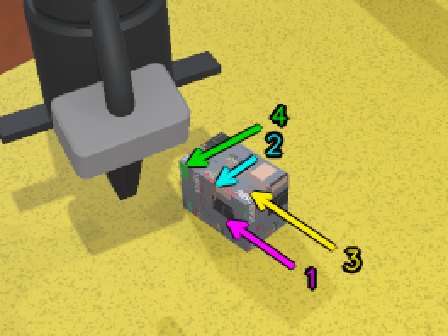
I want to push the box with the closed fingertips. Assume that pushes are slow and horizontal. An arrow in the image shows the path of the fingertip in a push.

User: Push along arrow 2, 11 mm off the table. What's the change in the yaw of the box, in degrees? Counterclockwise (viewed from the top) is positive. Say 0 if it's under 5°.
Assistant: 33
